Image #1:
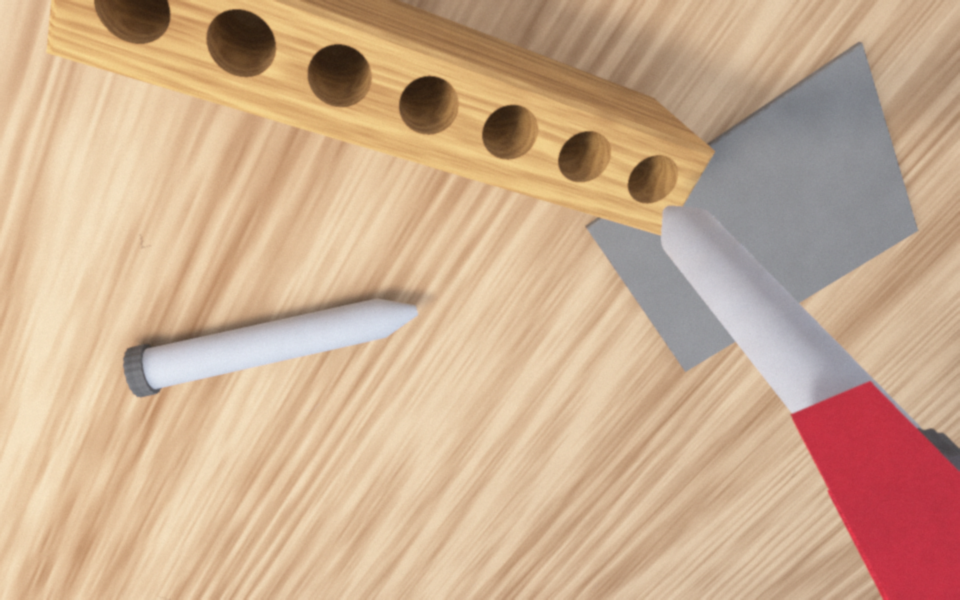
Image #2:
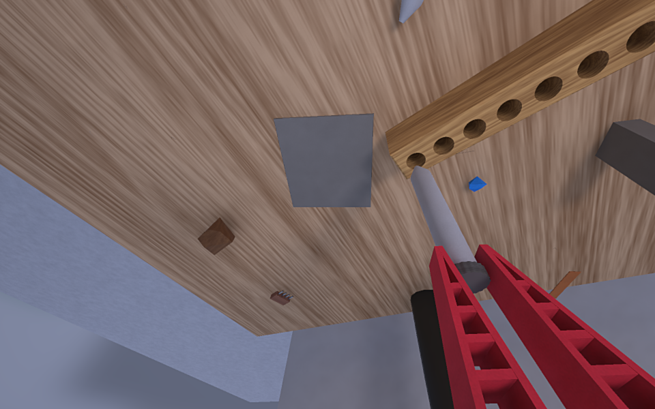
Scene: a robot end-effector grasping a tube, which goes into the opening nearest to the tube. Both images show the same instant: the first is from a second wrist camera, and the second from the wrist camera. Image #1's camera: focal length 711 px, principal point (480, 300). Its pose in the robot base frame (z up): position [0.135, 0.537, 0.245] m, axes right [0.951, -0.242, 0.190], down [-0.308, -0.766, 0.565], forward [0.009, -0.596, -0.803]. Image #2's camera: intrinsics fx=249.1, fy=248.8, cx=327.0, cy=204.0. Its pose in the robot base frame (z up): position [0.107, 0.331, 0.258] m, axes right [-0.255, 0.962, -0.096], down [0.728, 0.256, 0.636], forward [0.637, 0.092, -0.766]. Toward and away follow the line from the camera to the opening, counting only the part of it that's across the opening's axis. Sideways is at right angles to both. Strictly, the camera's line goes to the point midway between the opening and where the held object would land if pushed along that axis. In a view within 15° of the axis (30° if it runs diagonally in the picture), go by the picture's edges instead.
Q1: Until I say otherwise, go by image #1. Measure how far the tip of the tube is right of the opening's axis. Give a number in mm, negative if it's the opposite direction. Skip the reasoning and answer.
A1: -2.6

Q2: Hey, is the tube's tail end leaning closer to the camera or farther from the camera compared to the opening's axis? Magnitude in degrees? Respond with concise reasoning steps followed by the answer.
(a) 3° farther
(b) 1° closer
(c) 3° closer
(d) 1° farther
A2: If it were straight, the tube would be seen about 38° from end-on
It's seen about 35° from end-on
Its tail end leans 38 - 35 = 3° closer to the camera, so its tip points farther from the camera
So: c

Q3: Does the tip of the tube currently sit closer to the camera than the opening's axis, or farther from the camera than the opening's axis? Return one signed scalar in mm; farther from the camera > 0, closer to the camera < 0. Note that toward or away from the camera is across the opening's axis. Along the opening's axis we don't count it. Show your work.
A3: Image #1: tip at (669, 211), opening at (652, 179)
Image #2: tip at (416, 167), opening at (415, 161)
Let g be the gap along the axis, d the offset away from image #1's camera, and s the offset to the right in image #1
s ≈ -2.6 mm
In image #1 it looks 10.4 mm out along the axis: 0.58 g + 0.82 d + 0.01 s = 10.4
In image #2 it looks -1.2 mm across the axis (right is positive): -0.97 d - 0.25 s = -1.2
Solving: g = 15.3 mm, d = 1.9 mm
So: +1.9

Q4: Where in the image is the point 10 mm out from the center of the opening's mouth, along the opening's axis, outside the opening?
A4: (665, 193)

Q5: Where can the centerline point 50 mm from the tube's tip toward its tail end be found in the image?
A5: (746, 300)

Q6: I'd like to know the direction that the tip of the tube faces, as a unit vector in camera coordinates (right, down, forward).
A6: [-0.16, -0.54, 0.83]

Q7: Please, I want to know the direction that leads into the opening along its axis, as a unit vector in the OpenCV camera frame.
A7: [-0.19, -0.56, 0.80]

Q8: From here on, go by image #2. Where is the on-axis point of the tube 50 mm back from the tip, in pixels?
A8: (433, 204)

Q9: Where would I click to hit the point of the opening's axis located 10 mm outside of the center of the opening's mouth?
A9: (417, 166)

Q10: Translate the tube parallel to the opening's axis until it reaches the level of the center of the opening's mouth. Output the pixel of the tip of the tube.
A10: (413, 158)

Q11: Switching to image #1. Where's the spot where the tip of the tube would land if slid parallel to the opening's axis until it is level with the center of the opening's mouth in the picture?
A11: (649, 189)
